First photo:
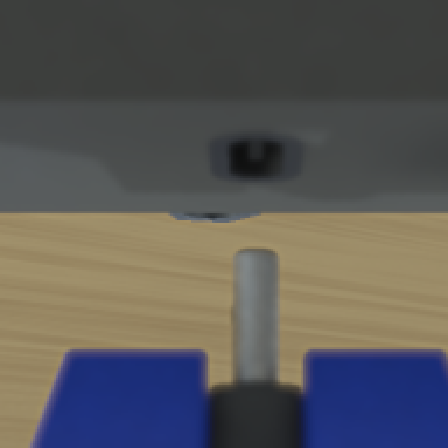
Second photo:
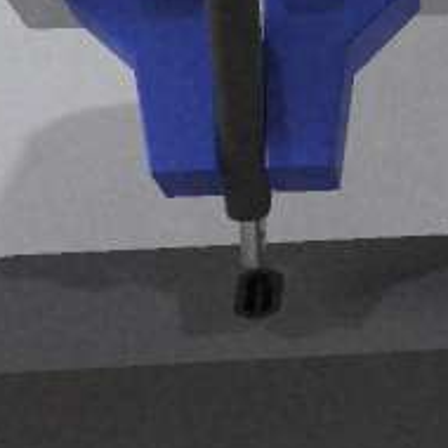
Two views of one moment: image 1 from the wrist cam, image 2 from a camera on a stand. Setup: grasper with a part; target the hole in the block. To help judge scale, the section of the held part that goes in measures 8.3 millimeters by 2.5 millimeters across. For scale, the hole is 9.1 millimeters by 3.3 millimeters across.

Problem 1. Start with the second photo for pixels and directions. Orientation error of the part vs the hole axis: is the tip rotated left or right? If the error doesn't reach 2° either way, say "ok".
ok
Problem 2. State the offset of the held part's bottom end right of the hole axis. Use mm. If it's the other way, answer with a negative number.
0.0
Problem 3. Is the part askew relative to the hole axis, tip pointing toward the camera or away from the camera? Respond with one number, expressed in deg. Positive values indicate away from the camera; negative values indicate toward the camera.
0
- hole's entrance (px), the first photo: (256, 158)
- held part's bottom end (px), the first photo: (255, 262)
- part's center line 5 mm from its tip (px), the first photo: (255, 355)
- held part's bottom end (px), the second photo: (254, 251)
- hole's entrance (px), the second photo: (258, 293)
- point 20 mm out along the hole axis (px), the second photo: (245, 145)
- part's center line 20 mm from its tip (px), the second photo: (241, 100)
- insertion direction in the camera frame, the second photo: [-0.02, 0.89, 0.45]
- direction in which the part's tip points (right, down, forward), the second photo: [-0.02, 0.89, 0.45]
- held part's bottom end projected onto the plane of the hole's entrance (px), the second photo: (258, 293)
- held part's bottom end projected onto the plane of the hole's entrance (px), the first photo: (255, 159)
